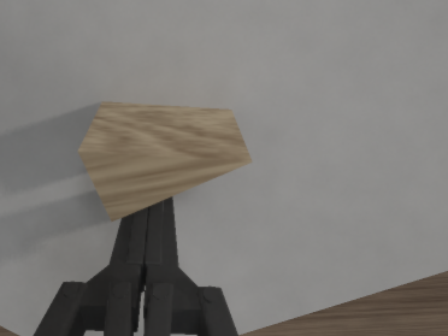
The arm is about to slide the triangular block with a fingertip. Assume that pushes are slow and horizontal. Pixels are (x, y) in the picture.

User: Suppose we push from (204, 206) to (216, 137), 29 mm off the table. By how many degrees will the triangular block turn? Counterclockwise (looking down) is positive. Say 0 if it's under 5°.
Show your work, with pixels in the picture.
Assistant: In the picture, it goes mostly up.
The center of mass is at (149, 149). Projected to the push's height, it's at (146, 169).
The push's line passes right of the center of mass.
Pushing up, right of the center of mass, turns it counterclockwise.
Answer: 39
